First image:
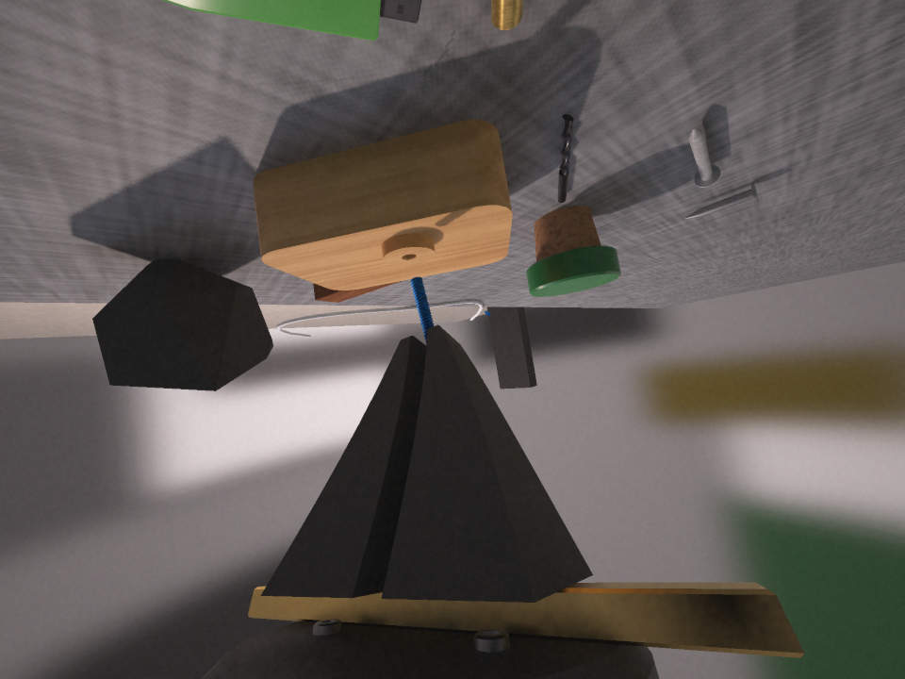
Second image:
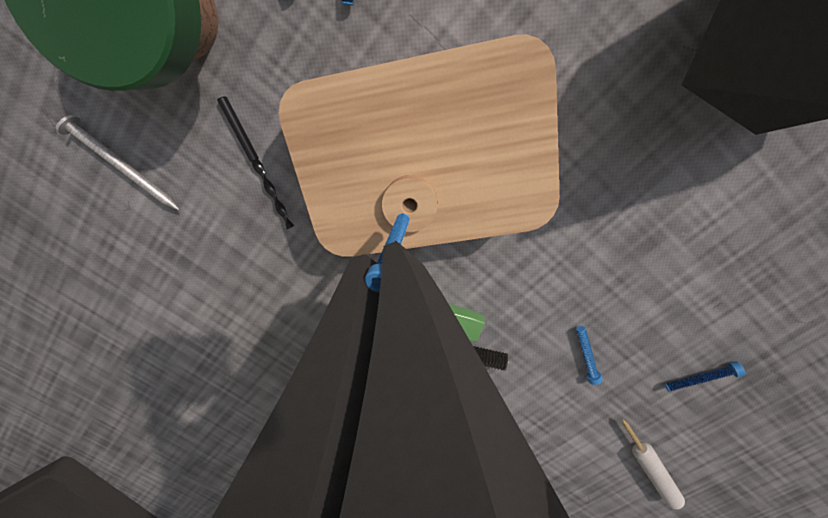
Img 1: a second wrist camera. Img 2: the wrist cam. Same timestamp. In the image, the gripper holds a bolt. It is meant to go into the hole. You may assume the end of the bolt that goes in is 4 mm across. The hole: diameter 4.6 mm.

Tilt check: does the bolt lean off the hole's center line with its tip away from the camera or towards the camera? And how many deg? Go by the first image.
away, 9°
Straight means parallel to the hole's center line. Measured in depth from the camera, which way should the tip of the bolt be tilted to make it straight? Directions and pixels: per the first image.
Toward the camera
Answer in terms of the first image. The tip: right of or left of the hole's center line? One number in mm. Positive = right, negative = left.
1.1
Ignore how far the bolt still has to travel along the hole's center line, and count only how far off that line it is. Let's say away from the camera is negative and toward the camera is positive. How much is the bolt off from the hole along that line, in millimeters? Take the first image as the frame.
+1.3 mm
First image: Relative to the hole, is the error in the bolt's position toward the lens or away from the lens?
Toward the lens
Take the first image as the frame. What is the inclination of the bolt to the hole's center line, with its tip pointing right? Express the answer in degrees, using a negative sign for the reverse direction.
-5
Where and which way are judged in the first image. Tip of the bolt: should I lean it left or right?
Right.
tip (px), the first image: (416, 279)
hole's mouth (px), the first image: (409, 257)
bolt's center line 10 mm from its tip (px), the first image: (423, 308)
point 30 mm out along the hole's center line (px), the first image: (422, 348)
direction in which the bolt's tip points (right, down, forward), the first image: [-0.25, -0.94, 0.21]
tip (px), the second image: (403, 218)
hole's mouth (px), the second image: (409, 206)
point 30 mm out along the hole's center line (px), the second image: (398, 245)
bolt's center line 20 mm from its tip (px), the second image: (387, 257)
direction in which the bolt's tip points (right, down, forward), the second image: [0.17, -0.57, 0.81]
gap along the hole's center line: 7.9 mm
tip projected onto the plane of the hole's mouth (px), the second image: (405, 210)
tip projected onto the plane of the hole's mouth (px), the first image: (412, 255)
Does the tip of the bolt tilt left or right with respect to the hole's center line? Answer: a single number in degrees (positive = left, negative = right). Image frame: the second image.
-3
